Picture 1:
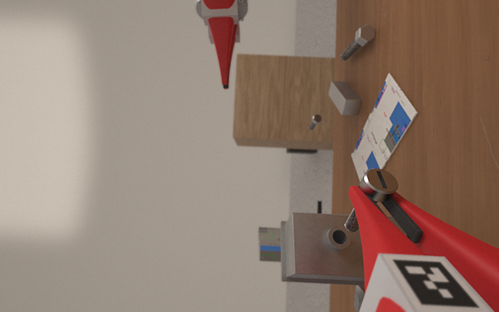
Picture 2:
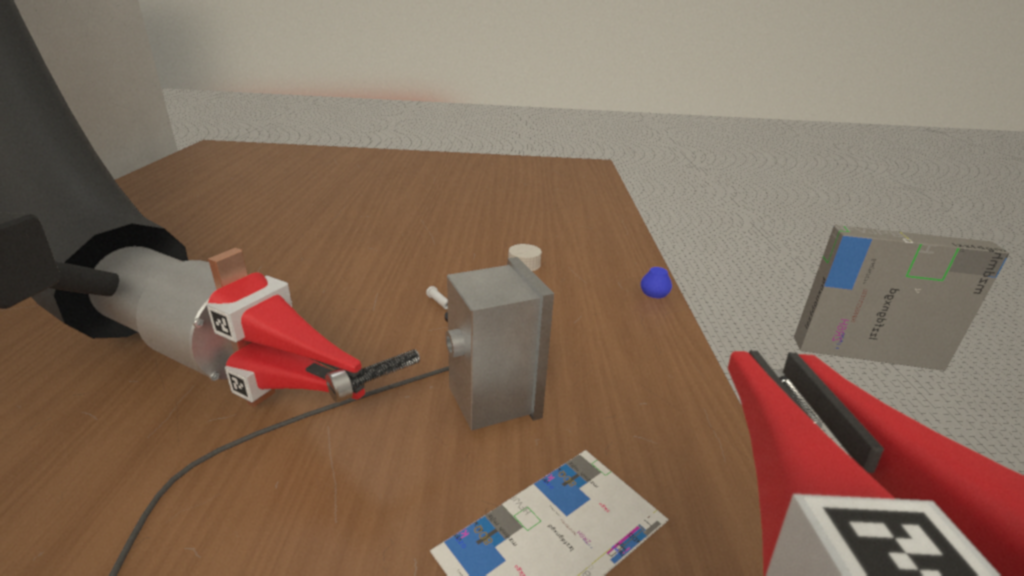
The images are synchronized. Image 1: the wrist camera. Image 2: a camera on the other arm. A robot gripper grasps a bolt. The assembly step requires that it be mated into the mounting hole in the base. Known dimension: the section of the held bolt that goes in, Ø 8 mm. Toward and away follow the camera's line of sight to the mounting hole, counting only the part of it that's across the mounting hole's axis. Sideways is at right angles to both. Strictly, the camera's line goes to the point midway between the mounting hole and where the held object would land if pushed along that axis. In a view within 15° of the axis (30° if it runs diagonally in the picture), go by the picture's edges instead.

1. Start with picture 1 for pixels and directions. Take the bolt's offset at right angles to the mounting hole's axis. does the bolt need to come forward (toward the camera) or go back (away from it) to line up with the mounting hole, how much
forward, 2.3 mm

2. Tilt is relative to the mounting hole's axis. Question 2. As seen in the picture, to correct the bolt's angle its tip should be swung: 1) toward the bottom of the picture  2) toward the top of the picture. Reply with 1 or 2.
2

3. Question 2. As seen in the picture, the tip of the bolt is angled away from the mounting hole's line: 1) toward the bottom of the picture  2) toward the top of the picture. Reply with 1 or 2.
1

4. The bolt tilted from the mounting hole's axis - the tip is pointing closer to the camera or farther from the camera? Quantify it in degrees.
closer, 7°

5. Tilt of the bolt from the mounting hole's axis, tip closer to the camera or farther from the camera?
closer
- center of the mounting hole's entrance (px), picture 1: (339, 236)
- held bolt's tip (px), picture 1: (351, 226)
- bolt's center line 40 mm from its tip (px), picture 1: (376, 187)
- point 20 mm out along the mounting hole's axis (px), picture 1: (350, 230)
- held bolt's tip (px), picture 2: (416, 355)
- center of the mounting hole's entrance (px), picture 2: (449, 344)
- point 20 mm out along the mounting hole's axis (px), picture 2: (413, 351)
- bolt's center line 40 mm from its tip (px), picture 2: (343, 383)
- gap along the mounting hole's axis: 18.9 mm
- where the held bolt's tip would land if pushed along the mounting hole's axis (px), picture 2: (450, 348)
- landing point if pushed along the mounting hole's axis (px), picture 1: (340, 233)

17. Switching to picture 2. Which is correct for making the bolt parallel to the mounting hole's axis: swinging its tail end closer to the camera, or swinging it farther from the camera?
farther

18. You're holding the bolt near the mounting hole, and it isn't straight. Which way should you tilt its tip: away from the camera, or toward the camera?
toward
